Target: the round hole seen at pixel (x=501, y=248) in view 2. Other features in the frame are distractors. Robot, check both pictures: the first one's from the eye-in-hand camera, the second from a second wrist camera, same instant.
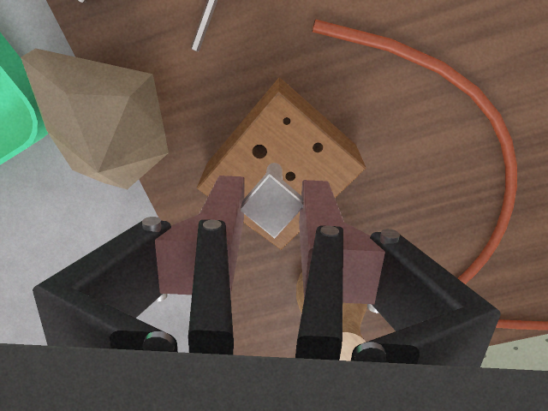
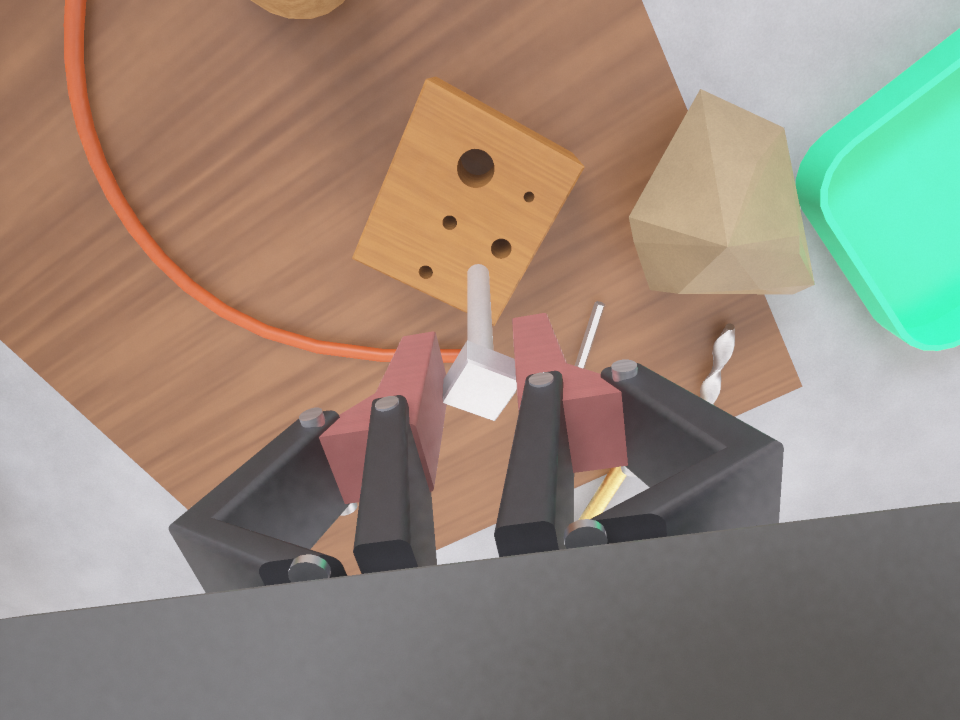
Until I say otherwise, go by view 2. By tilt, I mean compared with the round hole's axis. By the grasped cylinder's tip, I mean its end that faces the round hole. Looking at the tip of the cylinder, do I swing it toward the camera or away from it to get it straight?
Away
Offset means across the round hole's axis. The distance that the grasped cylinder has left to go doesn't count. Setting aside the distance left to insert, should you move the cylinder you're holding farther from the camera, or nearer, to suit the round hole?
Nearer
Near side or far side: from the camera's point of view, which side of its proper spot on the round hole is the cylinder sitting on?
Far side
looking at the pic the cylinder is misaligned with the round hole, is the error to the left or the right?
to the left
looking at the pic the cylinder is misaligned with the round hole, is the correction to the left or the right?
to the right
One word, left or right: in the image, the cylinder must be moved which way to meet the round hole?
right
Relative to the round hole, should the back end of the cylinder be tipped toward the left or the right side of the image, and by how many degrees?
Toward the left side, 2.4 degrees
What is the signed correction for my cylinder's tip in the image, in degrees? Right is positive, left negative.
2.4°
